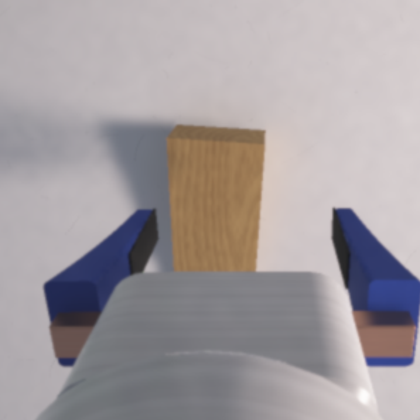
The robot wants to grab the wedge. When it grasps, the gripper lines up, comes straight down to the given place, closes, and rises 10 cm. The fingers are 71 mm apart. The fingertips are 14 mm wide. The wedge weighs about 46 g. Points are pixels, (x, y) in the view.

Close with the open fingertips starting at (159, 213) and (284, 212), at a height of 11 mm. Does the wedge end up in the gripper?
Yes.
